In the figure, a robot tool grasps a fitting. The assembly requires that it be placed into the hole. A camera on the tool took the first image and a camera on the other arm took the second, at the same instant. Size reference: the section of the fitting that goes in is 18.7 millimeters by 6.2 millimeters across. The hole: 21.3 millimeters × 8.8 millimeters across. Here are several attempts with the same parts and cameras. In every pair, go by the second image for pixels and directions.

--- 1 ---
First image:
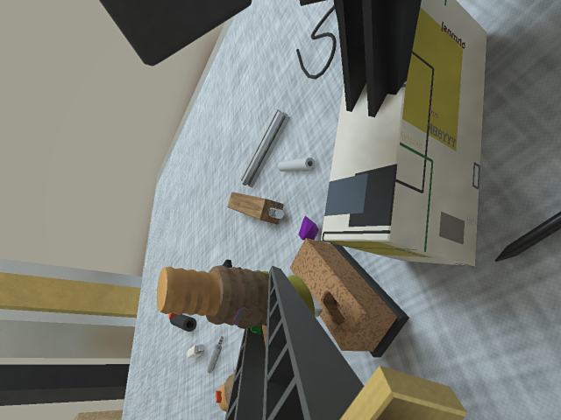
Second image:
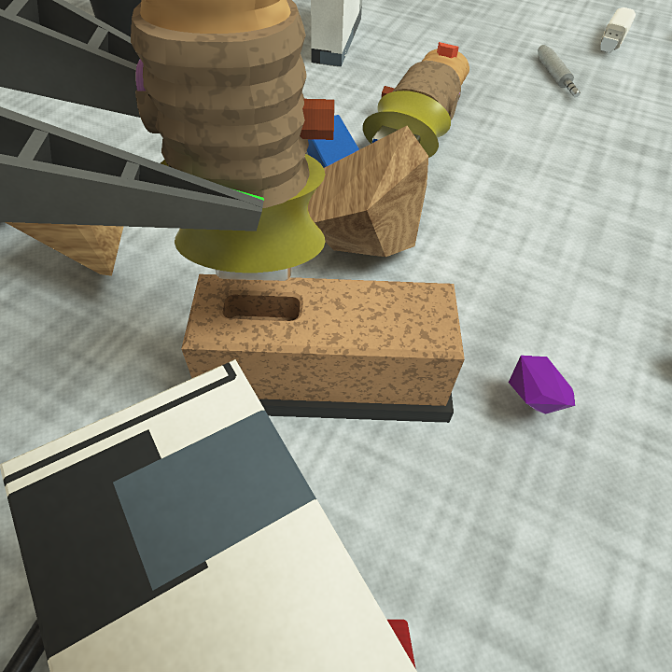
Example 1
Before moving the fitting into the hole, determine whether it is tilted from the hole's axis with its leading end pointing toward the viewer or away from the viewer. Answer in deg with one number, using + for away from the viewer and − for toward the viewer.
-1
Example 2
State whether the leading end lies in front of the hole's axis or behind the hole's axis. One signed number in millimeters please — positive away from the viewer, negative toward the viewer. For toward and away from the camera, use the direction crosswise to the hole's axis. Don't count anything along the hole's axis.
-2.3
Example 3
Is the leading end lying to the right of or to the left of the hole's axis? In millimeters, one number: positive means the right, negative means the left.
-0.5
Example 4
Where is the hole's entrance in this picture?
(261, 305)
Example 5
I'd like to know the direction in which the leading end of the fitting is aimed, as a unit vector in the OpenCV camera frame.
[-0.01, 0.60, 0.80]
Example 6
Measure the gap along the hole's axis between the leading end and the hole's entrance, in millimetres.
16.1 mm

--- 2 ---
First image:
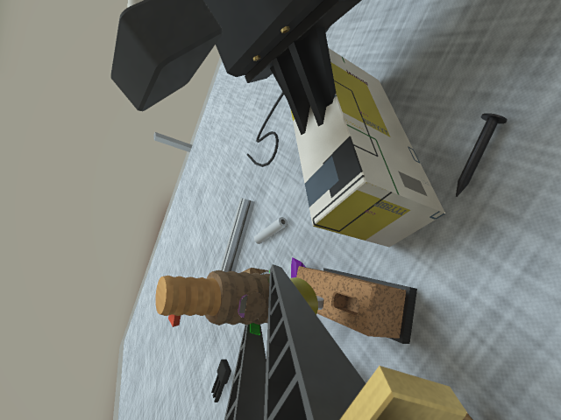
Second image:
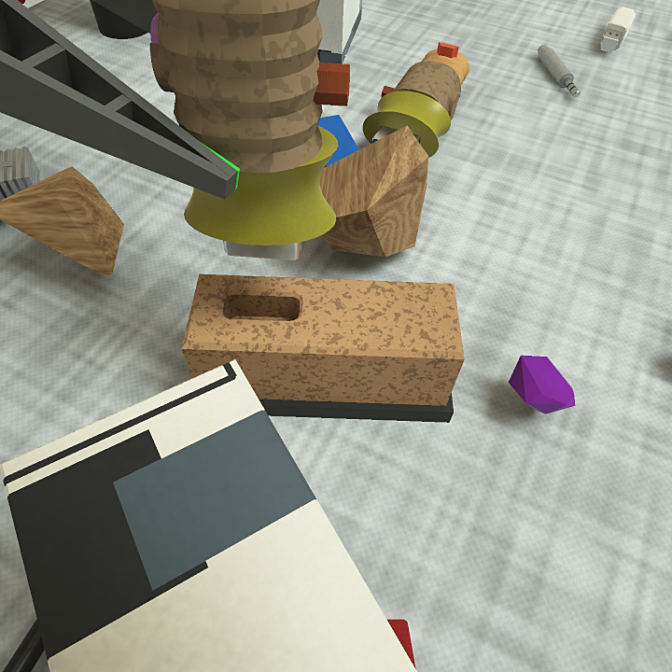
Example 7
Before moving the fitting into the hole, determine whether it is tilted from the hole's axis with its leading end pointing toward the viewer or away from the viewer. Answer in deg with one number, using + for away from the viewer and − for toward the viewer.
-4
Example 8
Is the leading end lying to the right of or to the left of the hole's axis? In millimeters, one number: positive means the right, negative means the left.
2.4
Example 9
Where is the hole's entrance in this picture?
(261, 305)
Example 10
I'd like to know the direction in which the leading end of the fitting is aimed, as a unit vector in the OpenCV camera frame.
[-0.02, 0.64, 0.77]
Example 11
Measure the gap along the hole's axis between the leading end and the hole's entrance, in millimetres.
20.9 mm

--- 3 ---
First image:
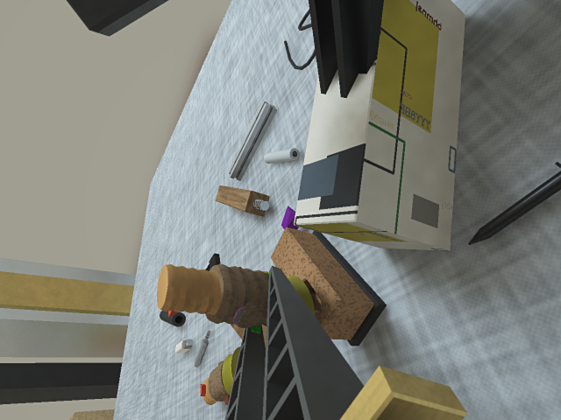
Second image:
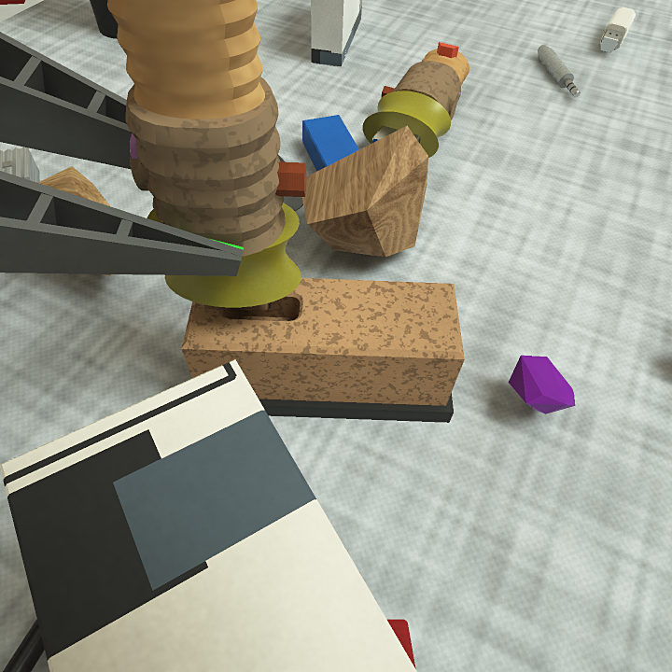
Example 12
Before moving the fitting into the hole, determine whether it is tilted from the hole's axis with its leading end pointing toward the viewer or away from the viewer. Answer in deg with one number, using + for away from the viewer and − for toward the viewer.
0
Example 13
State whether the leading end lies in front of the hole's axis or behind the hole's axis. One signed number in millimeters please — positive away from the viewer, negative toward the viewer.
1.6
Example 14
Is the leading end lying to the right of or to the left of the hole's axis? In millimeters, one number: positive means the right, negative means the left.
-6.1
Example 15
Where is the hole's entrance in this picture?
(261, 305)
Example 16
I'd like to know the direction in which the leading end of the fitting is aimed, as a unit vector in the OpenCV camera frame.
[-0.02, 0.58, 0.81]
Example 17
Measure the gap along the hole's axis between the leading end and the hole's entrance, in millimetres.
1.2 mm

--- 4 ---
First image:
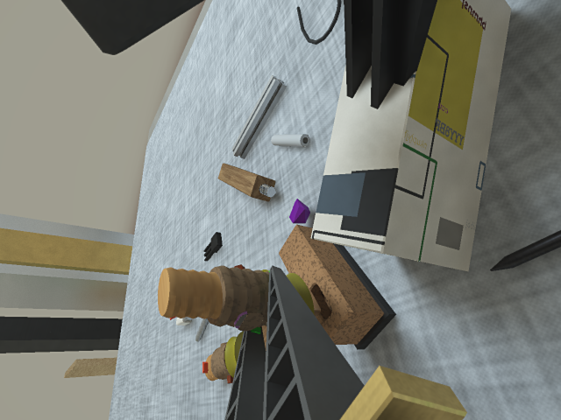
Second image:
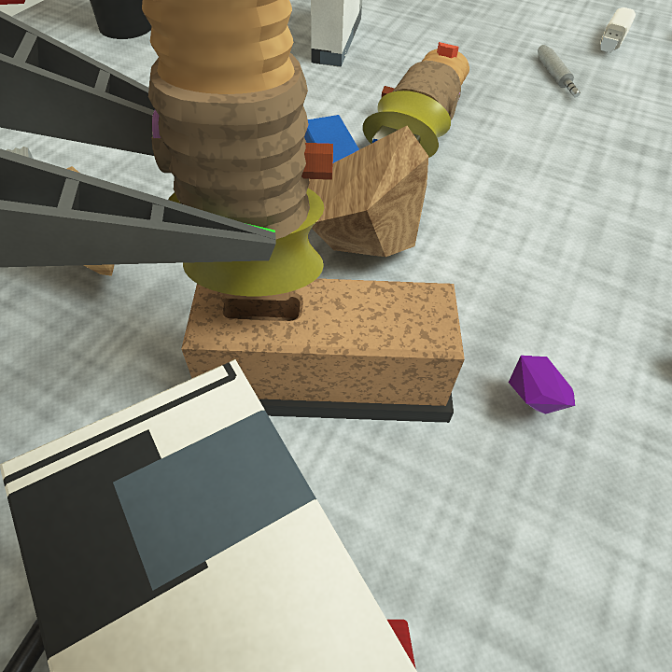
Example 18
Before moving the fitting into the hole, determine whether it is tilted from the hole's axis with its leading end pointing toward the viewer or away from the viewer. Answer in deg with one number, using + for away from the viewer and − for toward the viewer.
0
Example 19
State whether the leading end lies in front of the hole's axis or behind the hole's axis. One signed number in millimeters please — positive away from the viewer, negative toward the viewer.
-0.2
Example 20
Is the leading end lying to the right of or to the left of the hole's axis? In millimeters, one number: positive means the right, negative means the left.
-0.6
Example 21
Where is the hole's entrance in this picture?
(261, 305)
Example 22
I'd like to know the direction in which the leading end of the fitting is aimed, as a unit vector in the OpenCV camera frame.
[-0.02, 0.58, 0.81]
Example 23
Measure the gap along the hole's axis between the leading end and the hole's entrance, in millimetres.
6.2 mm

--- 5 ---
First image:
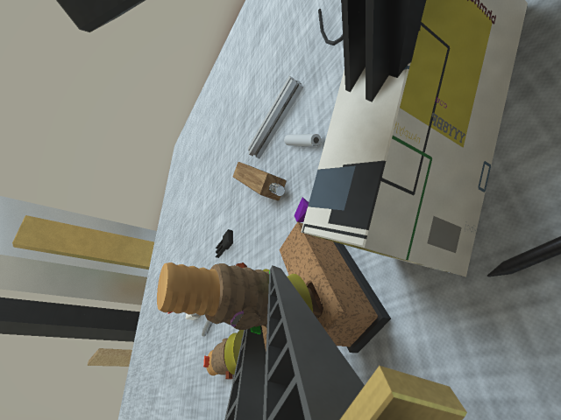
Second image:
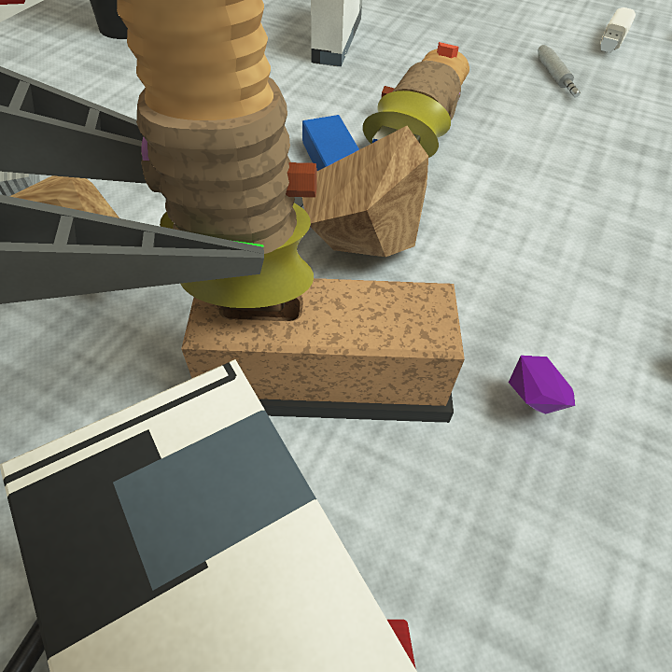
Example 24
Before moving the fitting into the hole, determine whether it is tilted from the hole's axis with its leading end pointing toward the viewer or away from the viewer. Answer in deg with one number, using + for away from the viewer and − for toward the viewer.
-1
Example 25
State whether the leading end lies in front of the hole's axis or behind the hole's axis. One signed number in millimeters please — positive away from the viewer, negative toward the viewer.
1.0
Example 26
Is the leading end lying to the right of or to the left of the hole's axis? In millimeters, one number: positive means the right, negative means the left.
-2.5
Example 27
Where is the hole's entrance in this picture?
(261, 305)
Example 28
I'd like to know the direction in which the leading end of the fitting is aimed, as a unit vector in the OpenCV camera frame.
[0.01, 0.58, 0.81]
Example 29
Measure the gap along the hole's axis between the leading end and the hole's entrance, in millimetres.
0.7 mm

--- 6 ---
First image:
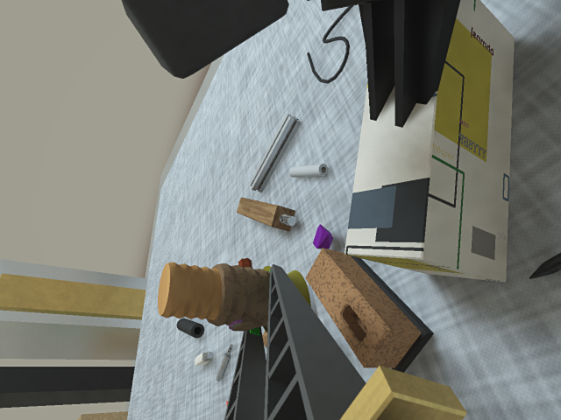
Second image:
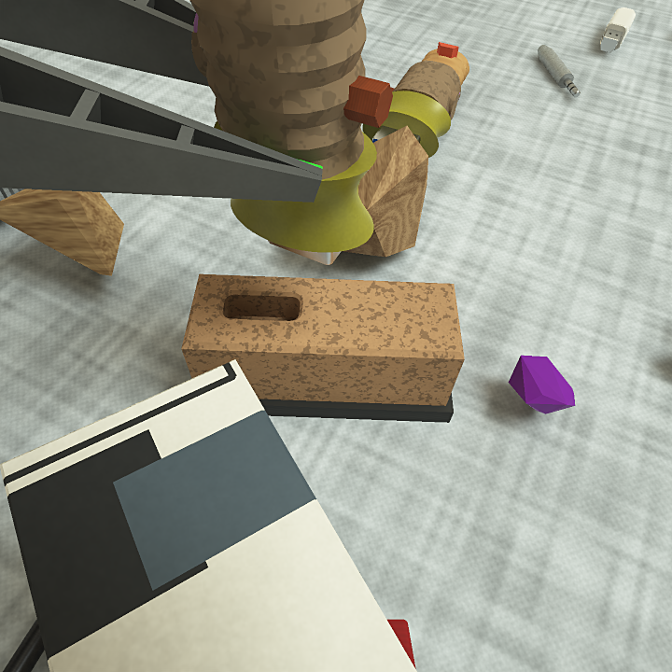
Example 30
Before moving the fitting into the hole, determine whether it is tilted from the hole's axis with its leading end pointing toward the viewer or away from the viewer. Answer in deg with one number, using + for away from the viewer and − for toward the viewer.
0
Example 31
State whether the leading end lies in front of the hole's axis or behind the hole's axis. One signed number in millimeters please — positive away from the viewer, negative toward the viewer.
-2.2
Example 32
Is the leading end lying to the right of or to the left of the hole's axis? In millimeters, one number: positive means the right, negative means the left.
12.2
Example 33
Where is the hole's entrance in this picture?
(261, 305)
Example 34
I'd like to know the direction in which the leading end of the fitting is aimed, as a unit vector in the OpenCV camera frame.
[0.03, 0.57, 0.82]
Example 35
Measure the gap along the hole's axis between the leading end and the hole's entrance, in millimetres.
23.5 mm
